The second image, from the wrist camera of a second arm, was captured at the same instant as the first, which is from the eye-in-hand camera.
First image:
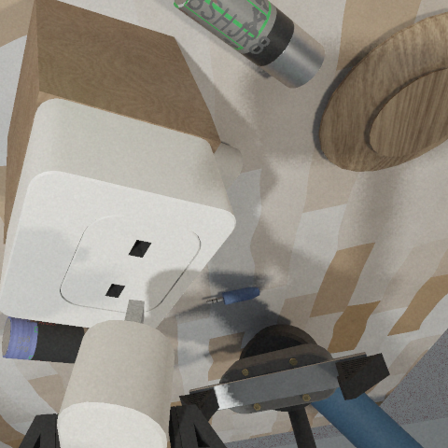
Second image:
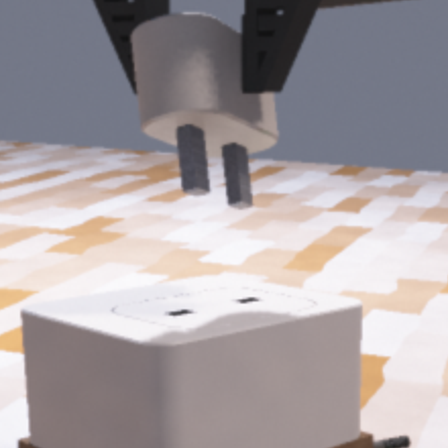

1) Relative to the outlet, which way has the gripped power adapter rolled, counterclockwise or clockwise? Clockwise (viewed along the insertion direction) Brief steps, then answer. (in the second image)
Across its leading end, its midline runs from [212, 202] to [226, 199]
Matched to the outlet, that would run from [214, 202] to [224, 198]
So it's rolled about 21° counterclockwise
Final answer: counterclockwise
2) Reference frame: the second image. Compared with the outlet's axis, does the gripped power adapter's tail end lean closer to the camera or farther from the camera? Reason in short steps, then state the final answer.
If it were straight, the gripped power adapter would be seen about 84° from end-on
It's seen about 103° from end-on
Its tail end leans 103 - 84 = 19° farther from the camera, so its leading end points closer to the camera
Final answer: farther
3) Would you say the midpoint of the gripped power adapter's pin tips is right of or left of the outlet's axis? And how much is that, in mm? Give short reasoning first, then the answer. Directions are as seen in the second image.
Leading end at [219, 200], outlet at [214, 306]
Gap along the axis ≈ 25.4 mm
Pushed straight in, it lands at [221, 304]
Its miss has a component of 6.5 px right
Scale that way ≈ 4.05 px/mm
Offset = 6.5 / 4.05 = 1.6 mm
Final answer: 1.6 mm right
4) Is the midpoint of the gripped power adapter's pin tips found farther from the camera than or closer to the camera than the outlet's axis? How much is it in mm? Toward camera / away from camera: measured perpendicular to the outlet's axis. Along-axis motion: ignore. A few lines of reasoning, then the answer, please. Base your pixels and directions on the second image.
The second image: leading end at [219, 200], outlet at [214, 306]
The first image: leading end at [136, 337], outlet at [126, 271]
Let g be the gap along the axis, d the offset away from the second image's camera, and s the offset to the right in the second image
s ≈ 1.6 mm
In the second image it looks 25.3 mm out along the axis: 0.98 g + 0.19 d = 25.3
In the first image it looks 18.5 mm out along the axis: 0.78 g - 0.57 d - 0.26 s = 18.5
Solving: g = 25.5 mm, d = 1.7 mm
Final answer: 1.7 mm farther
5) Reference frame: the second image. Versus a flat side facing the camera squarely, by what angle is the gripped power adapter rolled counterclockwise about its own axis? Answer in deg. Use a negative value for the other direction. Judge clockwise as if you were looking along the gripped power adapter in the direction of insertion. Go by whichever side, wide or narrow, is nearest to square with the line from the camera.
-28
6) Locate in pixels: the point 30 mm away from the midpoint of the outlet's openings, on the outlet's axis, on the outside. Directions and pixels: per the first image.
[135, 356]
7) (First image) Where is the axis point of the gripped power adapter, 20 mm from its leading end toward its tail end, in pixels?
[125, 397]
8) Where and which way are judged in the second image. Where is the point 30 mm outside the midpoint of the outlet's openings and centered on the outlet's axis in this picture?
[212, 182]
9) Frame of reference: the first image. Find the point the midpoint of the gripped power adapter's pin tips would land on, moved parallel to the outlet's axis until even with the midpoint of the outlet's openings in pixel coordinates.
[128, 266]
